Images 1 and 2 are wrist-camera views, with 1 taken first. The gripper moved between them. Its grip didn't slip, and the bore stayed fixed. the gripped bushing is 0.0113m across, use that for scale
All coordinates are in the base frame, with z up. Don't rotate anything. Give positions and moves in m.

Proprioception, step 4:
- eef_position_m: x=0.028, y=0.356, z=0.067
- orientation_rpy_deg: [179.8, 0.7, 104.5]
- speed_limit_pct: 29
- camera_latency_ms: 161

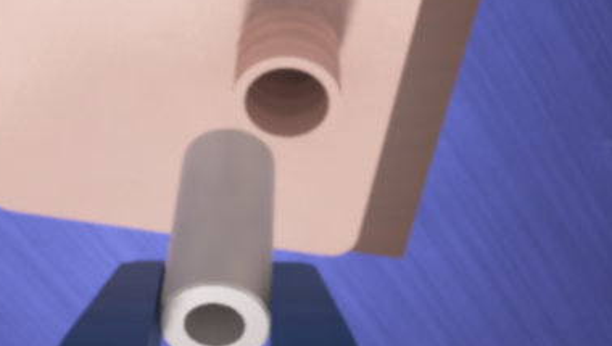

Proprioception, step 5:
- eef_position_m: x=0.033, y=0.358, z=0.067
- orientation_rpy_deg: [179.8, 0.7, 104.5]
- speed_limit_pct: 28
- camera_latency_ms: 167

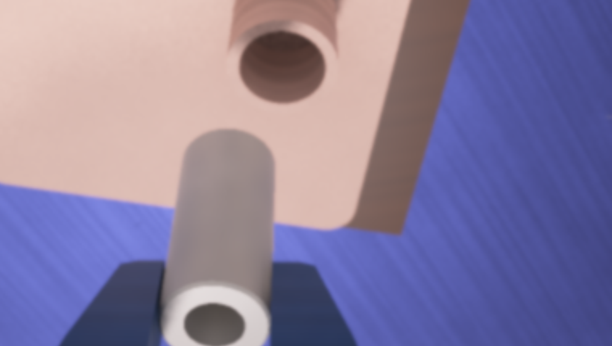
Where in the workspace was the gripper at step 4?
x=0.028, y=0.356, z=0.067
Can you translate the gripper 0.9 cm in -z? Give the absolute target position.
x=0.033, y=0.358, z=0.058
